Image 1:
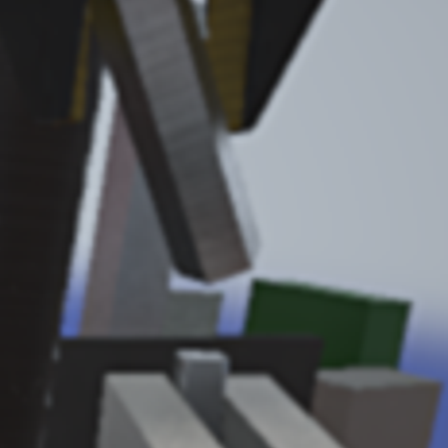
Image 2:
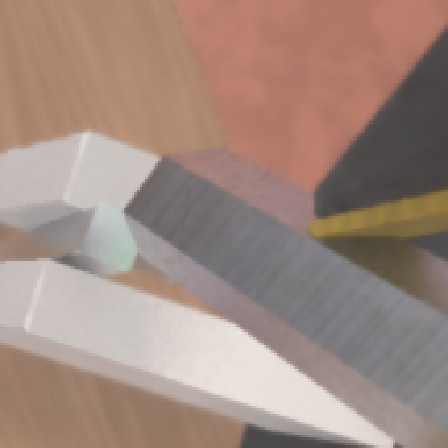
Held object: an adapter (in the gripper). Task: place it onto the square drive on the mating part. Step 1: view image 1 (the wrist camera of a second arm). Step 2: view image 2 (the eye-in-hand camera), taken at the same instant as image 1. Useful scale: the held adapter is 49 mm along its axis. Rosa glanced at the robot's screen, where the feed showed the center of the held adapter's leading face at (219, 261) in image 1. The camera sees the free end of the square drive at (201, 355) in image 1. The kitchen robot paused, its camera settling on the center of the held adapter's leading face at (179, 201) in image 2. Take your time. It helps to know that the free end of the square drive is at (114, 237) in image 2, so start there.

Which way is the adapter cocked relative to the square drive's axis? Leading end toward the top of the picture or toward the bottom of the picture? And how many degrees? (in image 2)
up, 34°

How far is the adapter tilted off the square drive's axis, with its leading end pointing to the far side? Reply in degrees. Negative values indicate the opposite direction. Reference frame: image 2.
-1

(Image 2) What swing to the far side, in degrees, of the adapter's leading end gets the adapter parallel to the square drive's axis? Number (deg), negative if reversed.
1
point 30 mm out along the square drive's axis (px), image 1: (218, 153)
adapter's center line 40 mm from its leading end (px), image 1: (141, 10)
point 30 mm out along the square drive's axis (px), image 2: (276, 190)
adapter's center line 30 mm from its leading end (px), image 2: (422, 351)
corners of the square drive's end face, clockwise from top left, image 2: (100, 201), (150, 223), (128, 273), (78, 251)
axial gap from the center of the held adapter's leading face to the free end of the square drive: 14.1 mm
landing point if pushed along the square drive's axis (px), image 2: (114, 222)
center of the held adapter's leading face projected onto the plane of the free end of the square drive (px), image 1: (211, 355)

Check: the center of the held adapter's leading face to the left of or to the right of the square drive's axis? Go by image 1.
right

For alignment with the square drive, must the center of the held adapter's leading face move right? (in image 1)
no
